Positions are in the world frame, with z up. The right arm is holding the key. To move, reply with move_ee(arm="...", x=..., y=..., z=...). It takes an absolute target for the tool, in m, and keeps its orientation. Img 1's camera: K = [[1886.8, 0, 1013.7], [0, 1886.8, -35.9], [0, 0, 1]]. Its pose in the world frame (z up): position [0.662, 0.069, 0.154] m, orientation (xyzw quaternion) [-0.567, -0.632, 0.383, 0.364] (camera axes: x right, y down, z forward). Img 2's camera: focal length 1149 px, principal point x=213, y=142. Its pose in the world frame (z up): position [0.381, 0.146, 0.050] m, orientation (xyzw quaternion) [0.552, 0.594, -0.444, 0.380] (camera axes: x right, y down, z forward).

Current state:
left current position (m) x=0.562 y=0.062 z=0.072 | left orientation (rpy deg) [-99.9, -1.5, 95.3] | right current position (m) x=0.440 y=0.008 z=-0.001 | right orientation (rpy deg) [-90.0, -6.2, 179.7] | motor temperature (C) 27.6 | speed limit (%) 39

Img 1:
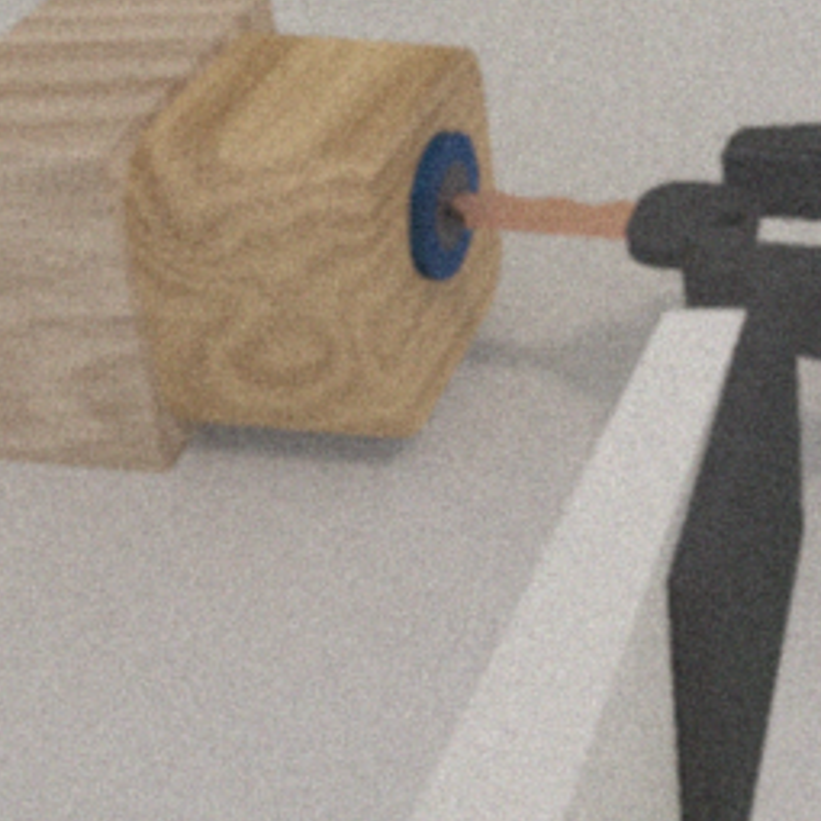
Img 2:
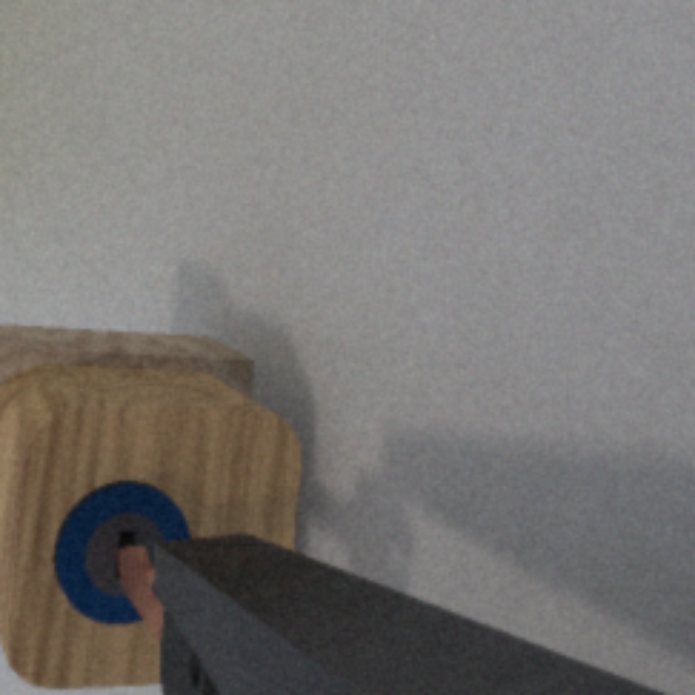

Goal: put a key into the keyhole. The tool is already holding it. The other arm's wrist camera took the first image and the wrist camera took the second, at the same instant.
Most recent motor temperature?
27.6 C

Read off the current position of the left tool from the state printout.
x=0.562 y=0.062 z=0.072
